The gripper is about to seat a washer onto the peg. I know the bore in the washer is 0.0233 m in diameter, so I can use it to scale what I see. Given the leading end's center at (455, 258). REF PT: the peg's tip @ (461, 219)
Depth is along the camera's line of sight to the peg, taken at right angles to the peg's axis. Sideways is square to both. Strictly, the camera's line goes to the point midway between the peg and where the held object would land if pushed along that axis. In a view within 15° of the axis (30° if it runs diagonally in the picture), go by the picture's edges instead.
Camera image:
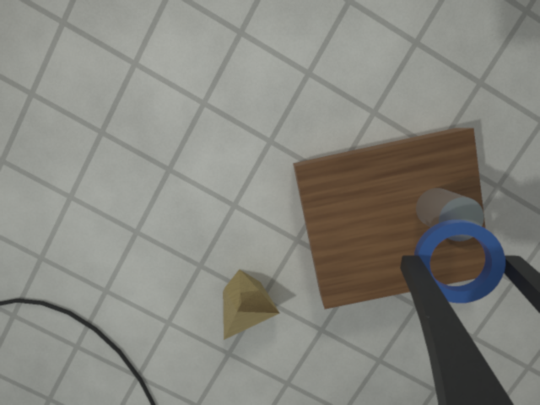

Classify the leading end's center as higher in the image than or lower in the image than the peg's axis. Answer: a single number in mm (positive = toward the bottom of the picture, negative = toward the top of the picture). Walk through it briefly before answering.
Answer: Leading end at (455, 258), peg at (461, 219)
Gap along the axis ≈ 11.8 mm
Pushed straight on, it lands at (442, 250)
Its miss has a component of 36.1 px toward the bottom of the picture
Scale that way ≈ 2.3 px/mm
Offset = 36.1 / 2.3 = 15.7 mm
Answer: 15.7
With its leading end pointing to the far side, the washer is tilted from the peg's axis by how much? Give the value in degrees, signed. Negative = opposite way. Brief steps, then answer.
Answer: If it were straight, the washer would be seen about 31° from end-on
It's seen about 23° from end-on
Its back end leans 31 - 23 = 8° to the near side, so its leading end points to the far side
Answer: 8
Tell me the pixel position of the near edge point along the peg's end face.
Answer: (442, 208)
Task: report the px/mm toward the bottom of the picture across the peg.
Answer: 2.3
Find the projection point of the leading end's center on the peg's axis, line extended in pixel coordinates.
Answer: (475, 226)
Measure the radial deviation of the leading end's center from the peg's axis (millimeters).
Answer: 15.7
